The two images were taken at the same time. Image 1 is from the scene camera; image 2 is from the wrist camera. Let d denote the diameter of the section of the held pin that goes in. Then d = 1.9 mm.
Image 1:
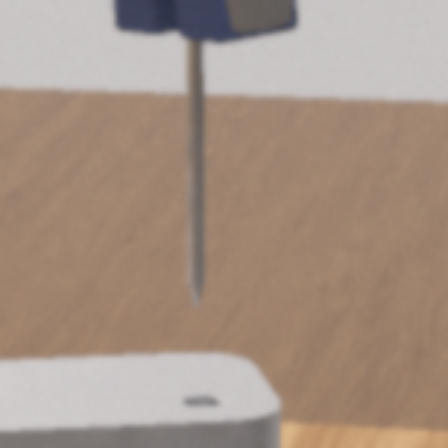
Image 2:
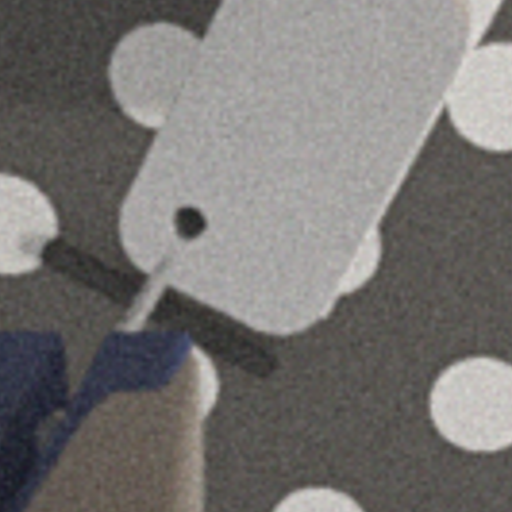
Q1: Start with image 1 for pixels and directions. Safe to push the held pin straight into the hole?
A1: Yes. It's lined up and straight, so guide it straight in.
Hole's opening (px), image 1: x=202, y=401
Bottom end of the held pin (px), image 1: x=197, y=307
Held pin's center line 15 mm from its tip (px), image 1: x=196, y=173
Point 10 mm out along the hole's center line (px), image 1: x=202, y=312
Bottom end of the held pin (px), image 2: x=173, y=254
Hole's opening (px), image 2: x=187, y=223
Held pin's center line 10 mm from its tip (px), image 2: x=152, y=289
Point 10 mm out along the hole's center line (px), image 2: x=168, y=254
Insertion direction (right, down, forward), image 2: [0.07, -0.30, 0.95]
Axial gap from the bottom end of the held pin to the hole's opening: 10.4 mm
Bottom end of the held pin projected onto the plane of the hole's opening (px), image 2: x=193, y=223
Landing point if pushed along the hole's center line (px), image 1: x=197, y=399

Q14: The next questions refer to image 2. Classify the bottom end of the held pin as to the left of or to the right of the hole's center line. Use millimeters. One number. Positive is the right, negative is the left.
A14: 0.8
